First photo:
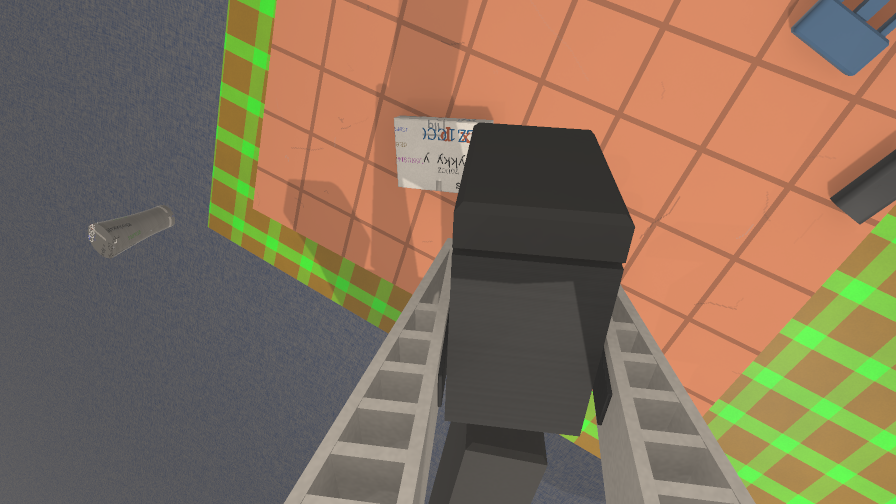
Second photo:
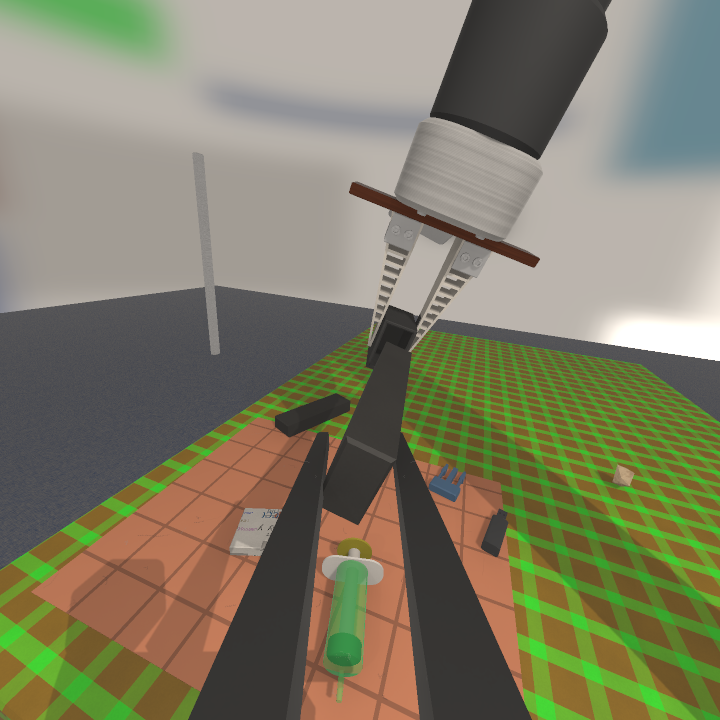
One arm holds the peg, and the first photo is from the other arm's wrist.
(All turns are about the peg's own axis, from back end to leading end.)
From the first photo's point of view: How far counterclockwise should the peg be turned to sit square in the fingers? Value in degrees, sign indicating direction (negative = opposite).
-22.7
